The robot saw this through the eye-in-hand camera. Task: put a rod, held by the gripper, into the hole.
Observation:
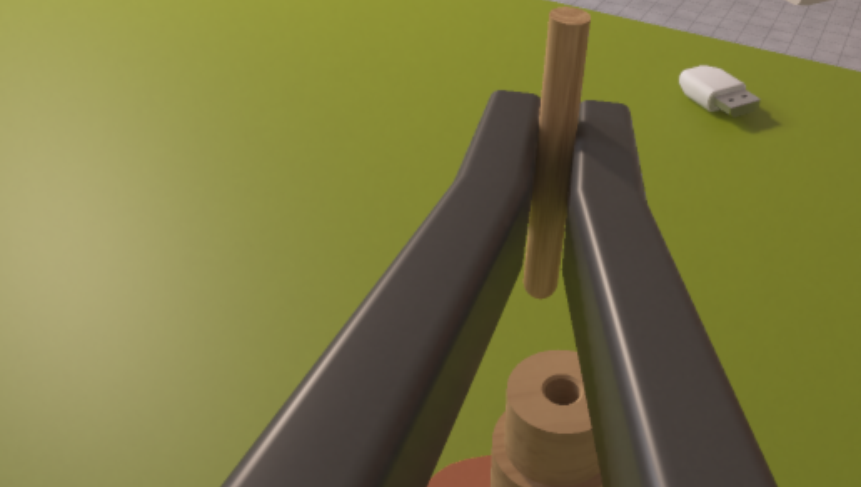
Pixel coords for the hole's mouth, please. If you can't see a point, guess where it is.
(562,389)
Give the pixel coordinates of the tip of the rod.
(539,294)
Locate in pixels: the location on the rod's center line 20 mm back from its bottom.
(550,189)
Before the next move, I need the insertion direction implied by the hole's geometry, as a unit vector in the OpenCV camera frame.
[-0.07, 0.85, 0.53]
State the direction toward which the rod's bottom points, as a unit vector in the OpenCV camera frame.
[-0.10, 0.84, 0.53]
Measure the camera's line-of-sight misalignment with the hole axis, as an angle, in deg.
44
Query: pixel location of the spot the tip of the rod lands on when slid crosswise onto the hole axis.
(569,313)
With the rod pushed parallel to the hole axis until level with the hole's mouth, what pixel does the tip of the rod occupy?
(533,369)
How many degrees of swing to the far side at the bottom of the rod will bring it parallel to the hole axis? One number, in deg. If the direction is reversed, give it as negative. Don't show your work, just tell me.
0
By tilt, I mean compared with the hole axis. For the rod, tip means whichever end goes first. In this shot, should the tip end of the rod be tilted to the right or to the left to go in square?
It should be tilted to the right.
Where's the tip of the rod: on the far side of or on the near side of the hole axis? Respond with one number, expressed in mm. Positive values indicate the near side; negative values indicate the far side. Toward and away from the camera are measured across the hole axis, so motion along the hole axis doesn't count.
-3.9
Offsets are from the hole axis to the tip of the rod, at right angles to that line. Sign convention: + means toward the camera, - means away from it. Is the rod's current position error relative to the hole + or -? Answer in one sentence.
The error is -.
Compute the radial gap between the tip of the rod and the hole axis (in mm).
6.3
